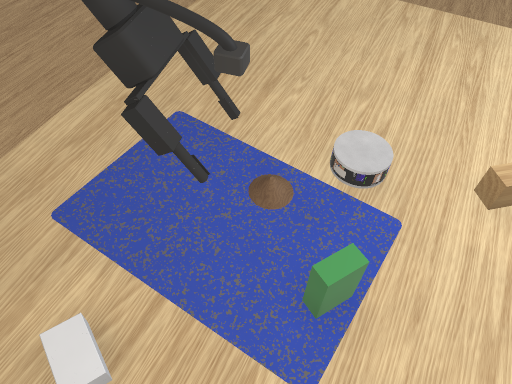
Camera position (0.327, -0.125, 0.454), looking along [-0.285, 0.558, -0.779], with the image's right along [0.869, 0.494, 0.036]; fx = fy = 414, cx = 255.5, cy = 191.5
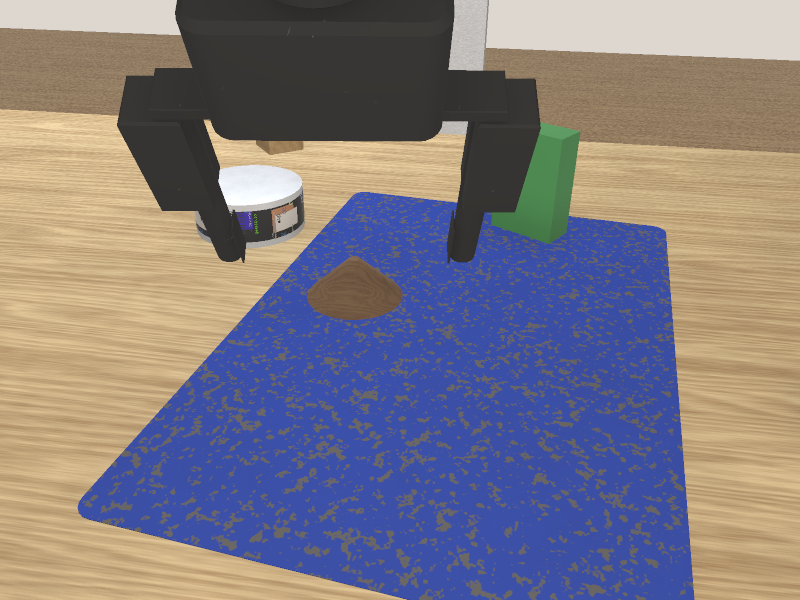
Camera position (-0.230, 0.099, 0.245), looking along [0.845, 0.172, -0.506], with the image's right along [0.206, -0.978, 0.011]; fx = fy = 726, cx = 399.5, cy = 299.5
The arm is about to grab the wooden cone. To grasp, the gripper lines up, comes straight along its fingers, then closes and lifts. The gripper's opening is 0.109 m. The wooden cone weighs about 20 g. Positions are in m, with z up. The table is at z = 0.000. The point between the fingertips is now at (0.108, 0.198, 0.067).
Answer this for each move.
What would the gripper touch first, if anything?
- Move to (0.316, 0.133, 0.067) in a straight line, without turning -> The tall block
